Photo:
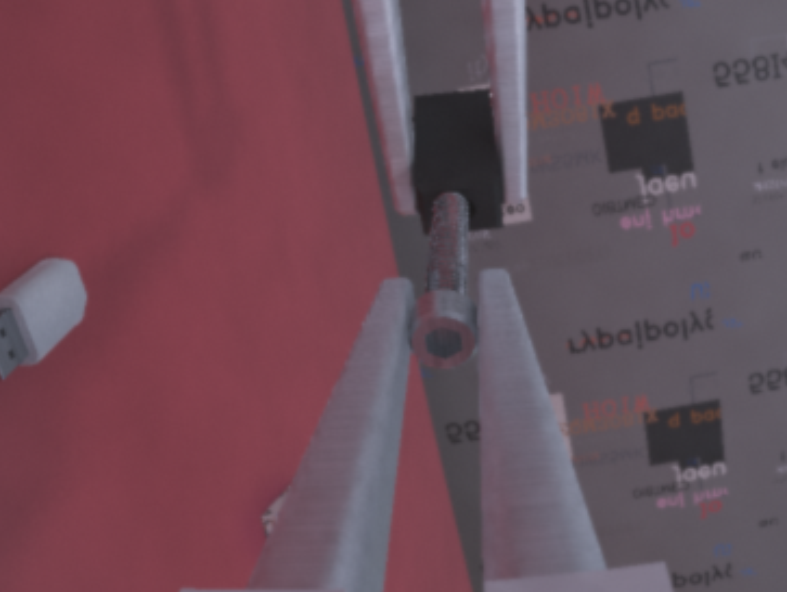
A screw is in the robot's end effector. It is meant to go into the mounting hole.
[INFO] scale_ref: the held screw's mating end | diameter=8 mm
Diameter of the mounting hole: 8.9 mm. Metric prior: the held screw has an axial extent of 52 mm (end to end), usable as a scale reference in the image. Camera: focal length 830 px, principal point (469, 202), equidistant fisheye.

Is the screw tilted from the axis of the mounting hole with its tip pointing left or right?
Right
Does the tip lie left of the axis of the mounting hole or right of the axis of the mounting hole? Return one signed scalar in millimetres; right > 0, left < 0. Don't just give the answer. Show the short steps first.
Tip at (450, 206), mounting hole at (456, 210)
Gap along the axis ≈ 2.6 mm
Pushed straight in, it lands at (450, 198)
Its miss has a component of 5.8 px left
Scale that way ≈ 4.37 px/mm
Offset = 5.8 / 4.37 = 1.3 mm
Answer: -1.3
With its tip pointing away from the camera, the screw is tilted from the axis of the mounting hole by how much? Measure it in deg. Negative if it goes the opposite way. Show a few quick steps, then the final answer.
Tip at (450, 206)
50 mm back along its center line: (443, 337)
If it were straight, that would be at (459, 396)
The difference has a component of 48.3 px toward the camera
At about 3.12 px/mm, that's 48.3 / 3.12 = 15.5 mm
Its rear end leans asin(15.5 / 50) = 18° that way, so its tip points away from the camera
Answer: +18
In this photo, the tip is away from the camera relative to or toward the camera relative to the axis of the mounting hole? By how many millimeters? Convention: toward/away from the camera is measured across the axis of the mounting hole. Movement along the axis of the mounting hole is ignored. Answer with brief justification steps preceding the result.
Tip at (450, 206), mounting hole at (456, 210)
Gap along the axis ≈ 2.6 mm
Pushed straight in, it lands at (450, 198)
Its miss has a component of 12.0 px toward the camera
Scale that way ≈ 3.11 px/mm
Offset = 12.0 / 3.11 = 3.9 mm
Answer: Toward, 3.9 mm
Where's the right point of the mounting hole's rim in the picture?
(475, 209)
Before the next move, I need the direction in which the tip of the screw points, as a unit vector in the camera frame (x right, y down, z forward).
[0.00, -0.45, 0.90]
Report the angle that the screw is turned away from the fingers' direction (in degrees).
8°
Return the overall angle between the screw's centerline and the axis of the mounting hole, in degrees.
18°
